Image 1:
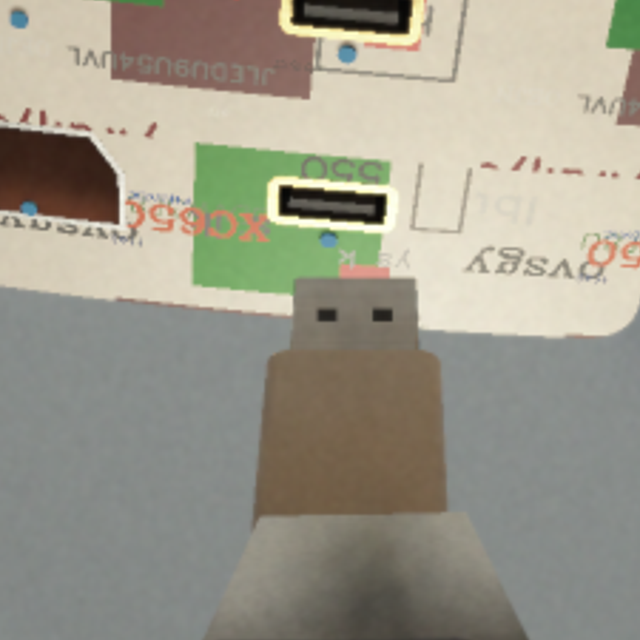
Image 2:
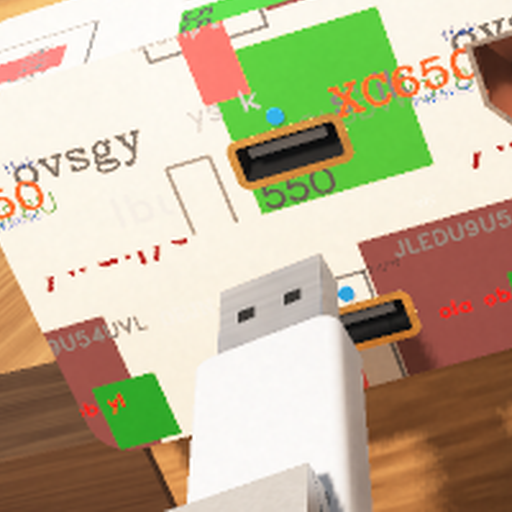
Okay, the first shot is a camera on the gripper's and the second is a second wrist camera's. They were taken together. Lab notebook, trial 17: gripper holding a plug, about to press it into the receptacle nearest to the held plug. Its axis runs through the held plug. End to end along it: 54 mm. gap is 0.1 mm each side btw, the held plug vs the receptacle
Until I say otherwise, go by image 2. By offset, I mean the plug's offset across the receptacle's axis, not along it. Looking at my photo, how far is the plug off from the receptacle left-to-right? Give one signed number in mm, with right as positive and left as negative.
-1 mm
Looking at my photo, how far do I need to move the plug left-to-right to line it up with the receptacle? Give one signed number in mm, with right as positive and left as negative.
+1 mm
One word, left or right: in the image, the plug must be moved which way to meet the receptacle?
right
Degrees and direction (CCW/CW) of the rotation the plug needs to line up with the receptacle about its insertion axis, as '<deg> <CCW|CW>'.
6.3 CW
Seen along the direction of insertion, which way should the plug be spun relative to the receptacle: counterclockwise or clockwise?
It should be spun clockwise.
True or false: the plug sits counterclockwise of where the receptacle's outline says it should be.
True.
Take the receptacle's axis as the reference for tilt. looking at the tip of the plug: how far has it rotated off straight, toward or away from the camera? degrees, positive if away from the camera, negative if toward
-2.7°
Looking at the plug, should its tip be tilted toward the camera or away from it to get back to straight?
away
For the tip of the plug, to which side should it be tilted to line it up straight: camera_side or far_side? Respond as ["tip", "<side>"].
["tip", "far_side"]
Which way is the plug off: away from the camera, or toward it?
away
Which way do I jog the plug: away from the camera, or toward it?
toward
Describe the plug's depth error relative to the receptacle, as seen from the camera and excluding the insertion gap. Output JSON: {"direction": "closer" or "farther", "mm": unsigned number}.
{"direction": "farther", "mm": 5}
